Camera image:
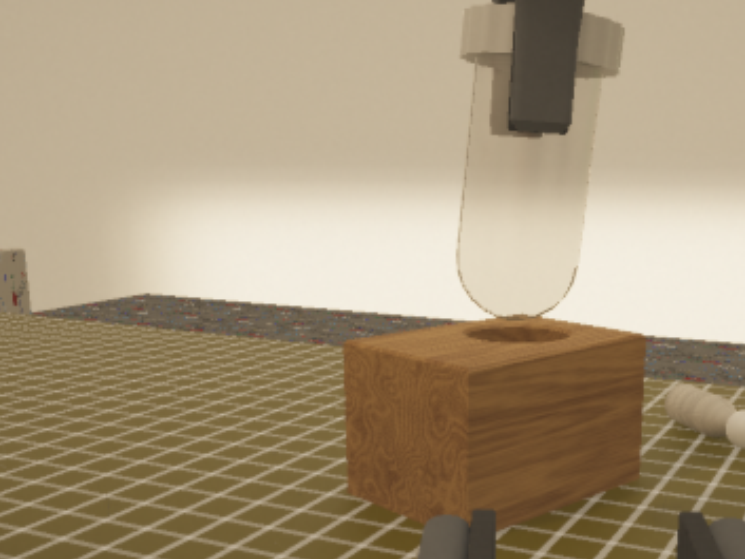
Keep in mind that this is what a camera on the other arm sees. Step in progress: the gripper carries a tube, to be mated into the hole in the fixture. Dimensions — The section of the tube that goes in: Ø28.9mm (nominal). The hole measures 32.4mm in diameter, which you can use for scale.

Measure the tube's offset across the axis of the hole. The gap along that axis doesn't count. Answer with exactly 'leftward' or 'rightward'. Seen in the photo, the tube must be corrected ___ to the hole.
rightward

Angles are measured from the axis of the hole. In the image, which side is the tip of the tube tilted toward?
Left

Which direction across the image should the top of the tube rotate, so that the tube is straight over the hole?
Left

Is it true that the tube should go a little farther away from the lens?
Yes

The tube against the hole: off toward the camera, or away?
toward the camera
